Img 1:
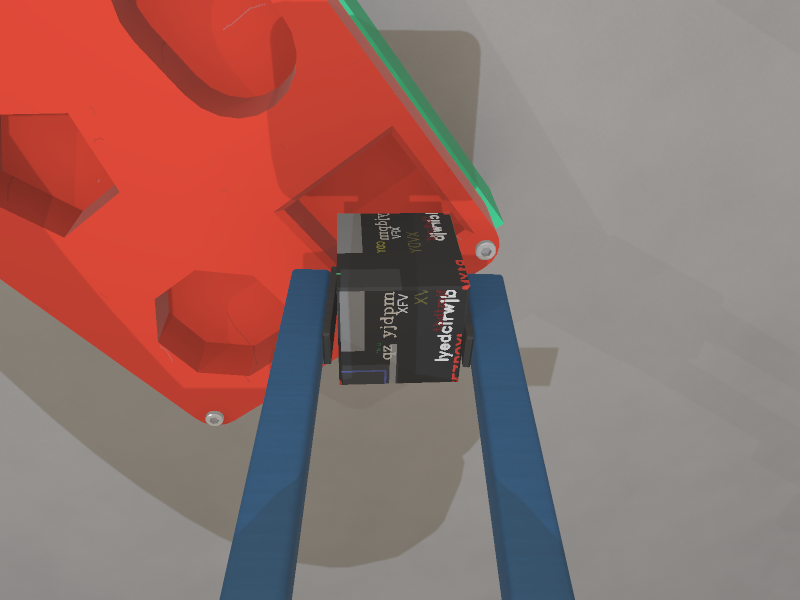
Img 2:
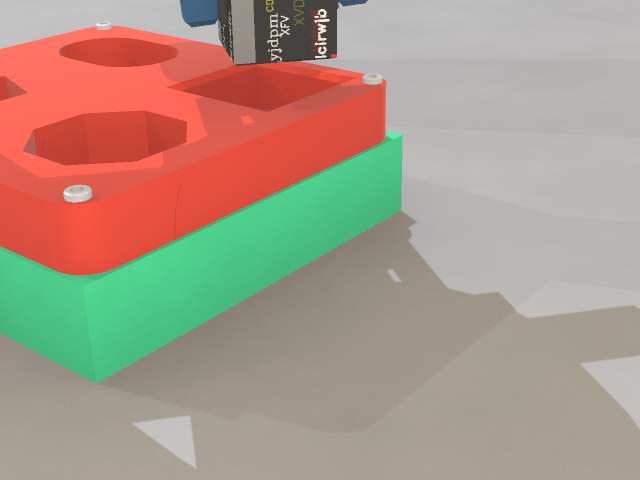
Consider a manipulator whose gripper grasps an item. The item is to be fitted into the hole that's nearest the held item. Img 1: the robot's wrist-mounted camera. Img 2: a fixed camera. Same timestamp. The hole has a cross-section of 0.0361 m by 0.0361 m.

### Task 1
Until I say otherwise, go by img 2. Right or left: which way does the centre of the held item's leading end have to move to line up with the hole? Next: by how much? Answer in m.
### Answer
left, 0.0046 m
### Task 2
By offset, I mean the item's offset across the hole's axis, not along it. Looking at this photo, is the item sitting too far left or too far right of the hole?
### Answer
It's sitting too far right.
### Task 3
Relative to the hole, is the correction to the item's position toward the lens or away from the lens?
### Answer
Away from the lens
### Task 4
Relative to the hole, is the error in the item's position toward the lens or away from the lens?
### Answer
Toward the lens
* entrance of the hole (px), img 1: (376, 223)
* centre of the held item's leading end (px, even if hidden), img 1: (392, 259)
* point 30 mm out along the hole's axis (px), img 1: (382, 285)
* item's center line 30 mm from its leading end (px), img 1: (400, 330)
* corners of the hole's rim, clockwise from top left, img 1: (283, 213), (390, 135), (465, 232), (364, 297)
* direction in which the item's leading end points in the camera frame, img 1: [-0.08, -0.60, 0.80]
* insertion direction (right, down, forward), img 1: [-0.07, -0.59, 0.80]
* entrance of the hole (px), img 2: (261, 82)
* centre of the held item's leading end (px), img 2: (276, 49)
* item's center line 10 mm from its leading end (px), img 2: (274, 14)
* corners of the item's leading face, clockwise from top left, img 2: (221, 40), (311, 34), (334, 58), (236, 65)
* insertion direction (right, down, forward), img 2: [0.02, 0.90, 0.43]
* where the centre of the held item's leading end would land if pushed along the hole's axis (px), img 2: (277, 86)
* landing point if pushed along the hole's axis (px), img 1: (389, 238)
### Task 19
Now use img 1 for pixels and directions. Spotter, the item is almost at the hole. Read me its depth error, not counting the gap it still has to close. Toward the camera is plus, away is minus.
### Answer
-5.3 mm
